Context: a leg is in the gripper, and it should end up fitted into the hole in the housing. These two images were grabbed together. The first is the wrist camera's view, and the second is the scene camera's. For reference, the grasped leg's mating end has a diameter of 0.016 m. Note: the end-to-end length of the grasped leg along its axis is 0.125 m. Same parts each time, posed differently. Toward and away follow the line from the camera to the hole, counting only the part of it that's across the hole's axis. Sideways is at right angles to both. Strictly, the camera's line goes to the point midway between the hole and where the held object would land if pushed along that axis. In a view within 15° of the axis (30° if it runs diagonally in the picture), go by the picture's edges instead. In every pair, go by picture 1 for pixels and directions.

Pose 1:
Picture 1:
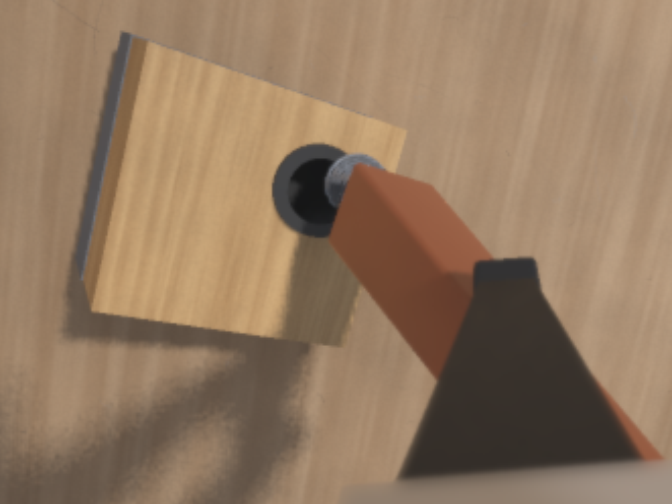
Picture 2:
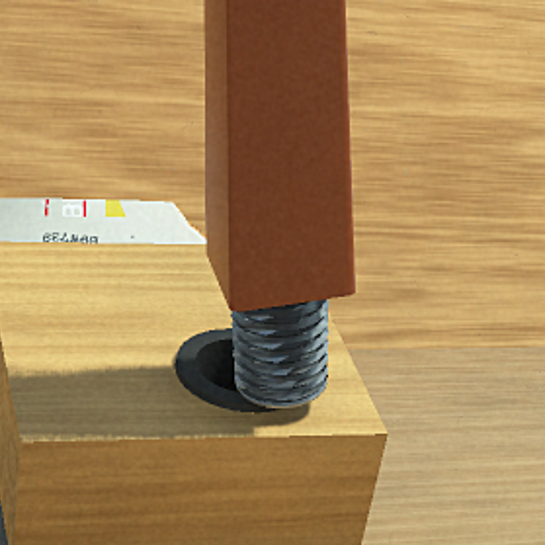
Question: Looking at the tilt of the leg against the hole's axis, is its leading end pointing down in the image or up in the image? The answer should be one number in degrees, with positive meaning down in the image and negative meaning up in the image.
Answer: -10
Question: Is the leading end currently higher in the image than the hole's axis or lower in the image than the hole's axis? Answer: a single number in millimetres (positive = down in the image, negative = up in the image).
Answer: -6.3
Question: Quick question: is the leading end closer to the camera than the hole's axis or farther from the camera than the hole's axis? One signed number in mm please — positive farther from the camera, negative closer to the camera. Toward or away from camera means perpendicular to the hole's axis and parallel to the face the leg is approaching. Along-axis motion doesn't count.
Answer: +6.0
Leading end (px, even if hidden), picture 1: x=355, y=182

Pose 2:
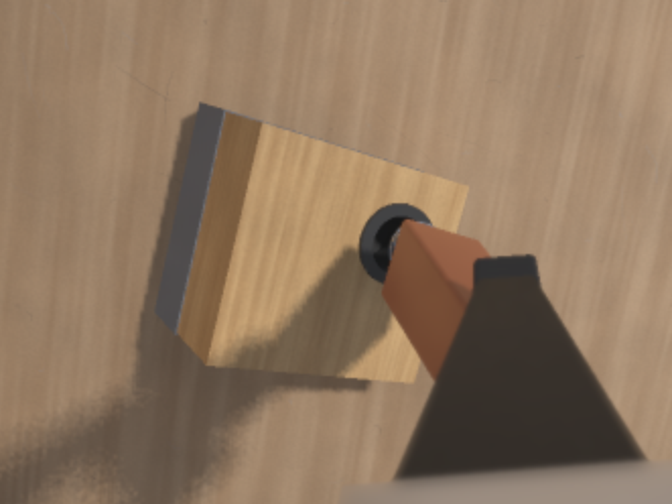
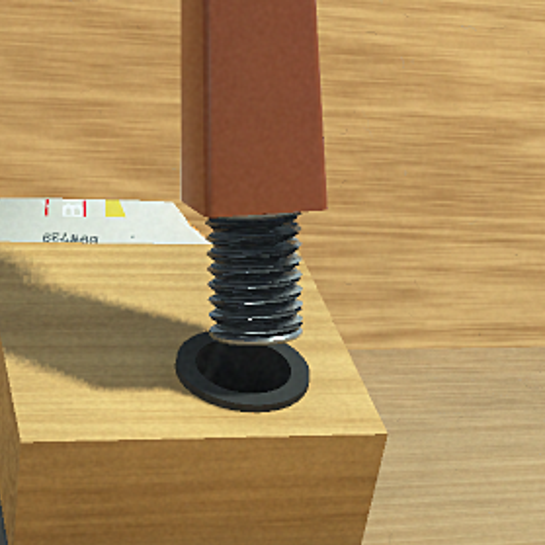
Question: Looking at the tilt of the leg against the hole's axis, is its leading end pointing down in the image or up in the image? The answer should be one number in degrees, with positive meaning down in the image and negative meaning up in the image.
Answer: -8
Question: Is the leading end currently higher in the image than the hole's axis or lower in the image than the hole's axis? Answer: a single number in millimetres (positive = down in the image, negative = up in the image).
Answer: -1.1
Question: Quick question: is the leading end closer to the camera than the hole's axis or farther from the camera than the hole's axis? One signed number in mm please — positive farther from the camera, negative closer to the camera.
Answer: +1.3
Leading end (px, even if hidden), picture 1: x=417, y=249

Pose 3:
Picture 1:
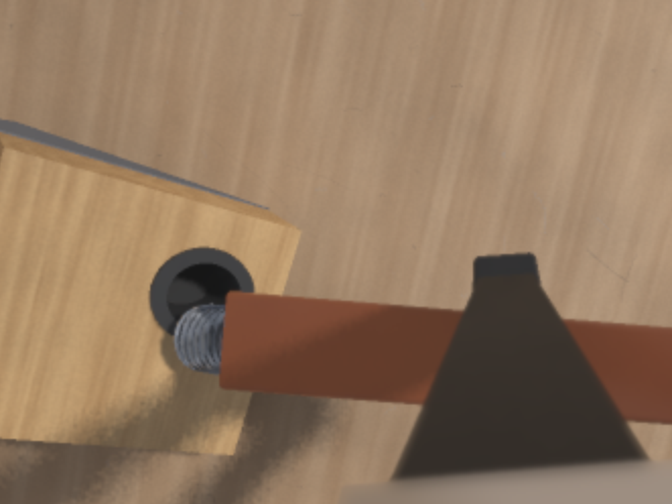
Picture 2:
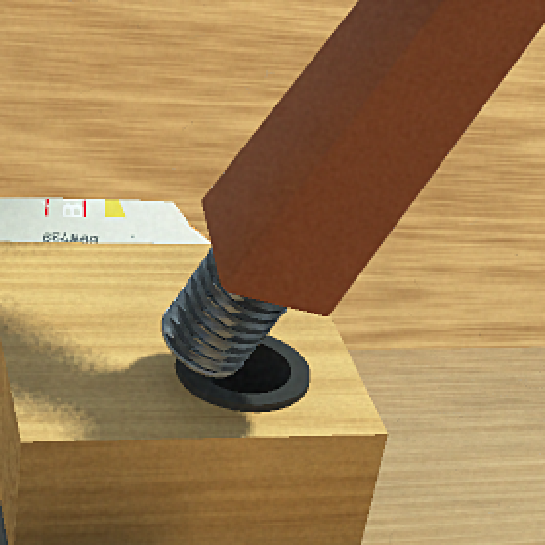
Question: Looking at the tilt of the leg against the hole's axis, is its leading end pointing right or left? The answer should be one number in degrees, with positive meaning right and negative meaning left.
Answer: -22
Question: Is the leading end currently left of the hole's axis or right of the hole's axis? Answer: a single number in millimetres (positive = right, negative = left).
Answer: -2.7
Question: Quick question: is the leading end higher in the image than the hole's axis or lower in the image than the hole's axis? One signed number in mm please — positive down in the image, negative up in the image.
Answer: +7.8
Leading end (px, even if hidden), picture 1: x=204, y=338

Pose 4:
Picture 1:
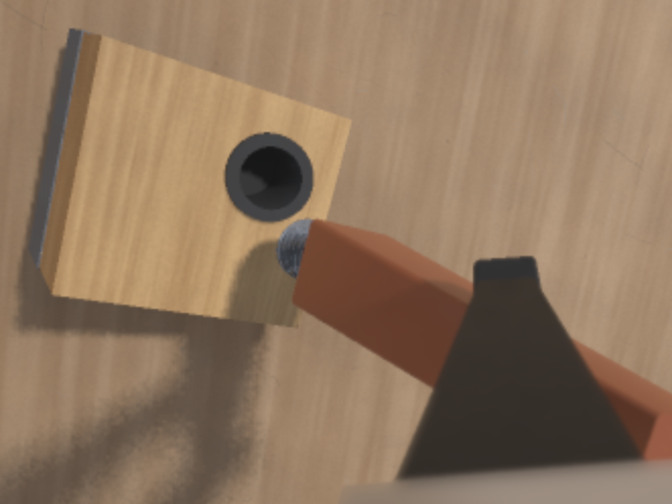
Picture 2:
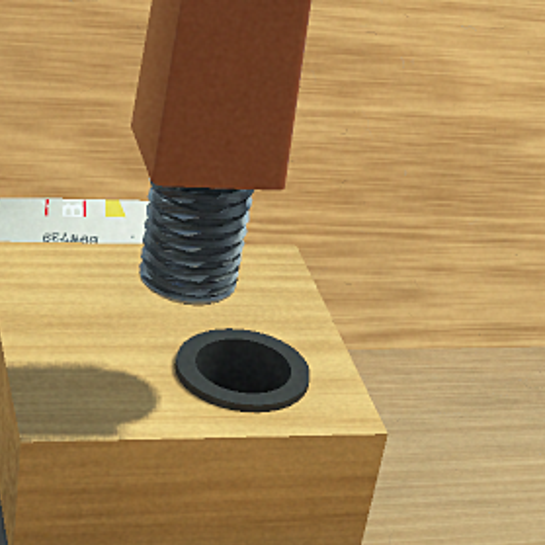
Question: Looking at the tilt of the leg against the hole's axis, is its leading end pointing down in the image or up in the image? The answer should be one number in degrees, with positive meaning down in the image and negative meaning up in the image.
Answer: +1
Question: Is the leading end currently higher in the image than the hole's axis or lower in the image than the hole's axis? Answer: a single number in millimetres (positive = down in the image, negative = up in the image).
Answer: +11.4
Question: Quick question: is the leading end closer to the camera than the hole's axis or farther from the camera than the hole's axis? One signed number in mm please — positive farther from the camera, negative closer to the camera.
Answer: +8.6
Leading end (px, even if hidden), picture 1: x=306, y=248

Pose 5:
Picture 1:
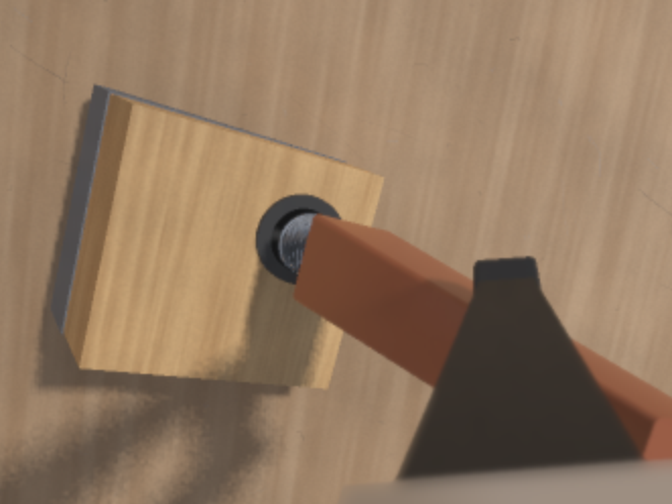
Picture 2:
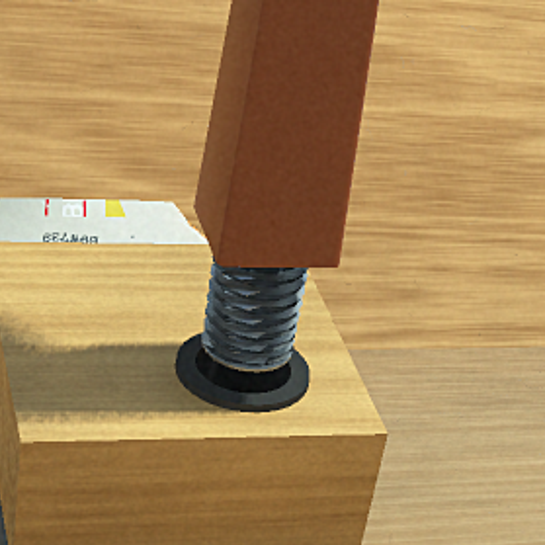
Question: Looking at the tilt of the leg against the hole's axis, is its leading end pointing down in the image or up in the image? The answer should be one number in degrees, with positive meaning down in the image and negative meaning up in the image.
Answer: 0
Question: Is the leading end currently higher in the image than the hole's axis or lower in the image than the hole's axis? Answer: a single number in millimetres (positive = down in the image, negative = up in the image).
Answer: 0.0
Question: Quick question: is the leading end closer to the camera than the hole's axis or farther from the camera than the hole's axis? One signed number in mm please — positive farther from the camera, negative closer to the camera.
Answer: 0.0
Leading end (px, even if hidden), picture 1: x=308, y=243
